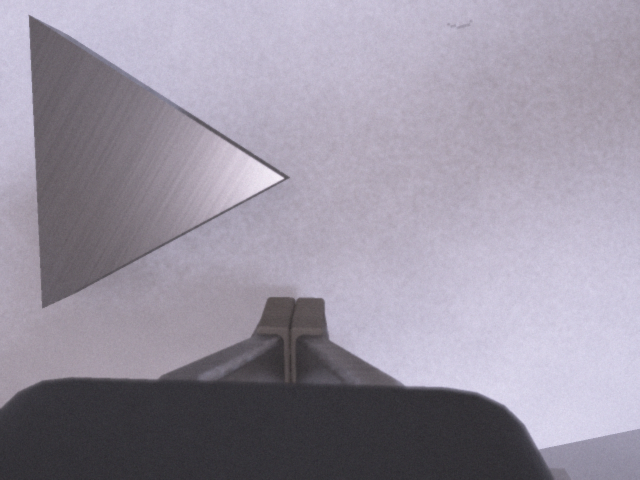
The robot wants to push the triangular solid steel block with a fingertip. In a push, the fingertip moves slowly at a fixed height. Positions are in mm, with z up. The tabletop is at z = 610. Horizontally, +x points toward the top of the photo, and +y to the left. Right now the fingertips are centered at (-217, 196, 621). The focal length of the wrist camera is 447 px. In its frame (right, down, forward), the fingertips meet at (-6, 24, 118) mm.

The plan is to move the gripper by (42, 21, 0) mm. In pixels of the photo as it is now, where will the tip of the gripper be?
(211, 166)

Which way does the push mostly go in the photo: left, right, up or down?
up

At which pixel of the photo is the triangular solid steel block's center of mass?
(131, 172)

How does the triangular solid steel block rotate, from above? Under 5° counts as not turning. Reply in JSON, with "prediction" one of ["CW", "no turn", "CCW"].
{"prediction": "CCW"}

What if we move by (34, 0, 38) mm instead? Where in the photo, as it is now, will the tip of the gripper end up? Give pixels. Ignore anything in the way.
(274, 214)
